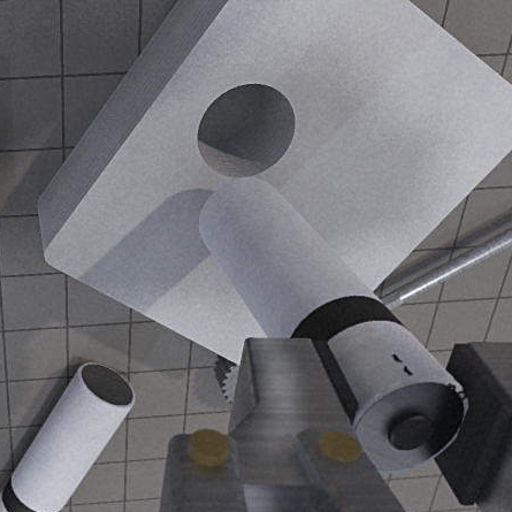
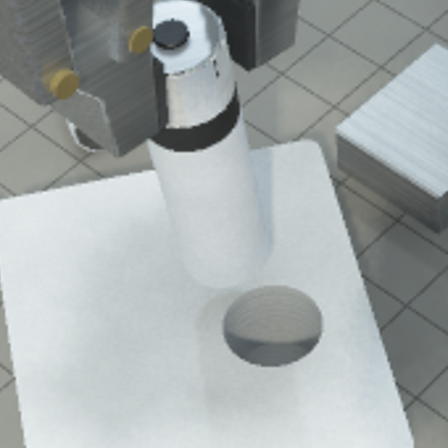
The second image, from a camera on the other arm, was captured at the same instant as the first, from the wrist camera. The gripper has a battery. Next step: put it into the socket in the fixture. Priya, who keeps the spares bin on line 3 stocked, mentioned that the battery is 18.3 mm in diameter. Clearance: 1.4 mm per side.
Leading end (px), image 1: [239, 216]
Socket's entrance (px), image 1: [246, 132]
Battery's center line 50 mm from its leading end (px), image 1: [355, 362]
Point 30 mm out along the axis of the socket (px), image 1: [295, 193]
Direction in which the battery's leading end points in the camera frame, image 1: [-0.16, -0.51, 0.84]
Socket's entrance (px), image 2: [272, 325]
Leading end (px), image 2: [226, 252]
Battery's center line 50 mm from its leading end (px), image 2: [185, 94]
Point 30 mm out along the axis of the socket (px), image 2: [263, 234]
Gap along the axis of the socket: 9.8 mm
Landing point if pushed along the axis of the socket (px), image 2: [230, 280]
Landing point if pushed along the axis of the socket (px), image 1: [227, 196]
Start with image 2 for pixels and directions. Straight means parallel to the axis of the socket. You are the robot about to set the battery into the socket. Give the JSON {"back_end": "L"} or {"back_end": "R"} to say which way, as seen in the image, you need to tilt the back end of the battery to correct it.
{"back_end": "R"}
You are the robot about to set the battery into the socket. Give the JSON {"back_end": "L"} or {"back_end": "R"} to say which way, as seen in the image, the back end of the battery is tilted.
{"back_end": "L"}
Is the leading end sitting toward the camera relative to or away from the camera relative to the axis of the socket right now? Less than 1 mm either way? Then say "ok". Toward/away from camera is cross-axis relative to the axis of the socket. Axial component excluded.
Away
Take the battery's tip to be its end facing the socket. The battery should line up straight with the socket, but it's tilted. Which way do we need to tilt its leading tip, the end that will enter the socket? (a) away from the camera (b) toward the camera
b
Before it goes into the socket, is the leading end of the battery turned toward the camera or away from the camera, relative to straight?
away
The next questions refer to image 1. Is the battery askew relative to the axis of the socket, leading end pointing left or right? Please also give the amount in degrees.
Left, 5 degrees
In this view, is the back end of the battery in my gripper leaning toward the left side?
No
